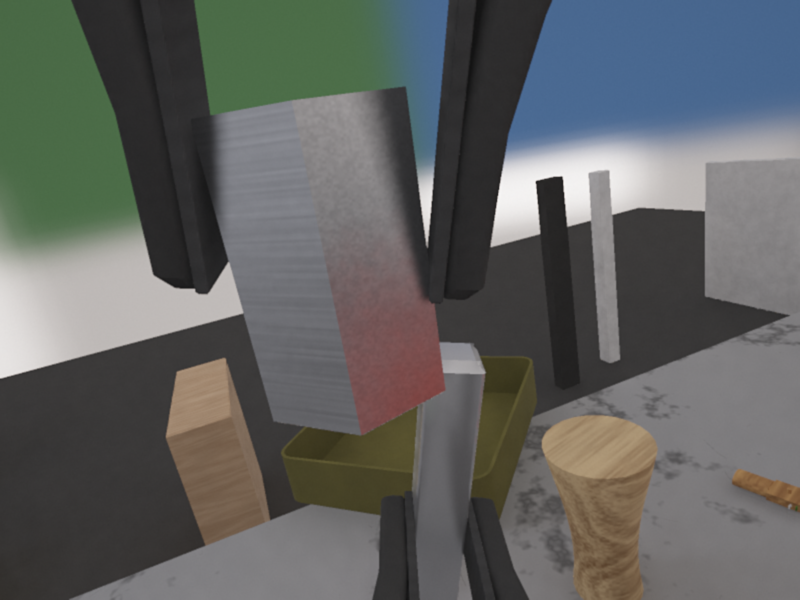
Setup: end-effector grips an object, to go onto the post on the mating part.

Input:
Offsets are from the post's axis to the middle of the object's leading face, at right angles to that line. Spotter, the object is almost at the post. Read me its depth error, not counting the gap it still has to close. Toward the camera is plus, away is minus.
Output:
+17.6 mm

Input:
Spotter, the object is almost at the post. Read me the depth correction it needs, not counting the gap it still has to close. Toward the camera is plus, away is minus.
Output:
-17.6 mm

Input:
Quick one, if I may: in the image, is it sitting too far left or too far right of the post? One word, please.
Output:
left

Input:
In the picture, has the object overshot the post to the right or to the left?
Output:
It has overshot to the left.

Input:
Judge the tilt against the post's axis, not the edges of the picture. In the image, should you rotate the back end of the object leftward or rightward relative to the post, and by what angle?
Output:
Rightward, 11°

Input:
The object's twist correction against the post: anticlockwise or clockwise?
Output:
The twist correction is anticlockwise.

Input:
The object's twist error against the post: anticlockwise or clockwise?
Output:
The twist error is clockwise.

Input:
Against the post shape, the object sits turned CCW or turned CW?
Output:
CW
